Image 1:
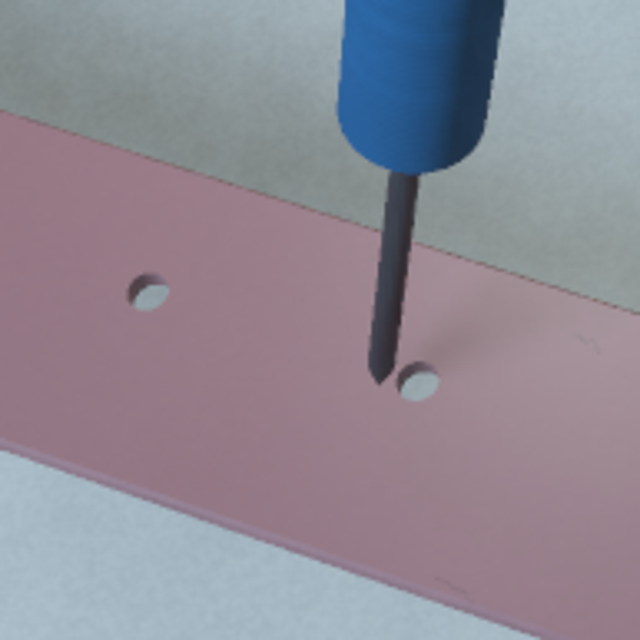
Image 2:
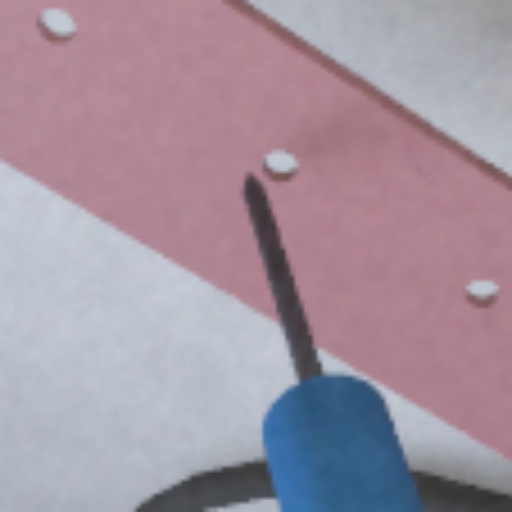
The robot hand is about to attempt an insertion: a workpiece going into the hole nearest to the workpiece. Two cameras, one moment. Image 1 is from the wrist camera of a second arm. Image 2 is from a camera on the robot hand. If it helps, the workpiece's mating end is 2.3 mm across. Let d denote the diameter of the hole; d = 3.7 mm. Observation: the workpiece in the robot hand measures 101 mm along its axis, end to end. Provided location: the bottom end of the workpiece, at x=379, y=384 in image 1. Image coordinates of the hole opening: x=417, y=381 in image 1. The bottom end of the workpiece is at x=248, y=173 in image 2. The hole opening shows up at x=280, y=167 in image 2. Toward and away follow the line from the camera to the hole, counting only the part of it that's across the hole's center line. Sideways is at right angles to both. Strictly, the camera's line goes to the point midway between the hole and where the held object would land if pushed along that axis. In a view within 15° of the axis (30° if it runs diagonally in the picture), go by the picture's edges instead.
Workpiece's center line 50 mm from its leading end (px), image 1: x=422, y=30
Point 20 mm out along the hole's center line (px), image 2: x=258, y=279
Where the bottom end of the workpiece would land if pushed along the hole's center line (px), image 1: x=382, y=390

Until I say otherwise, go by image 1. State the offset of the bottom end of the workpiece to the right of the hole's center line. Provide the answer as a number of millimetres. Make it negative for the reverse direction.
-3.0

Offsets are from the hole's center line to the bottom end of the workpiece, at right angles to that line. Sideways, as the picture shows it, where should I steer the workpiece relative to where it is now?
Further right
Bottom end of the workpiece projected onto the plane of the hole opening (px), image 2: x=250, y=166
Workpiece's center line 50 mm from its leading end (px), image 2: x=350, y=505
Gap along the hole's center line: 1.3 mm
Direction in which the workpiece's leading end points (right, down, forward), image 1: [-0.20, 0.51, 0.84]

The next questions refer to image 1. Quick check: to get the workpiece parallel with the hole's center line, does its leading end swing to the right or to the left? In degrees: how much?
Right, 15°

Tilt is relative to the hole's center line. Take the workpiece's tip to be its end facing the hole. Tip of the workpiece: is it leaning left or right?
Left.
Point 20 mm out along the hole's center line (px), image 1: x=367, y=270
